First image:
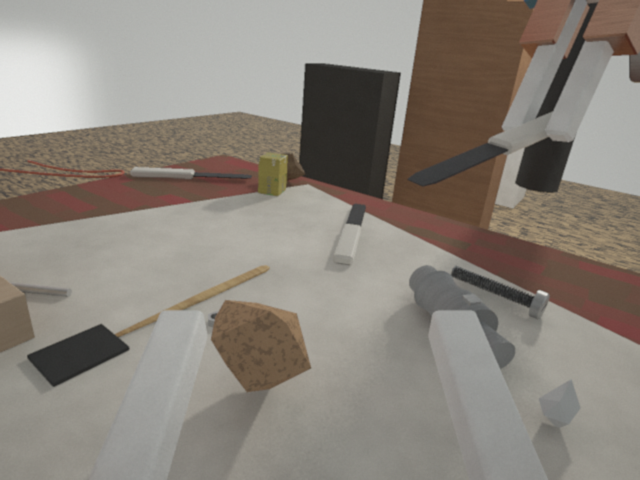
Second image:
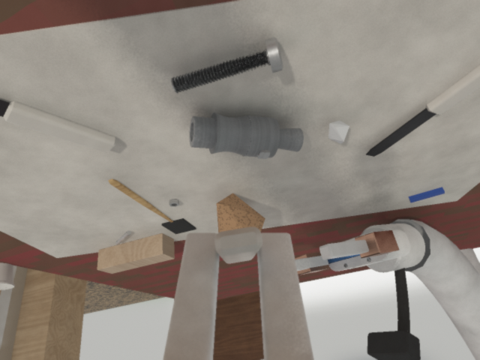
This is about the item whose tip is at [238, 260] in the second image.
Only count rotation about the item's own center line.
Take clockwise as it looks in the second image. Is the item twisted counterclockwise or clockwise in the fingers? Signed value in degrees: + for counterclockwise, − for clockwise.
9
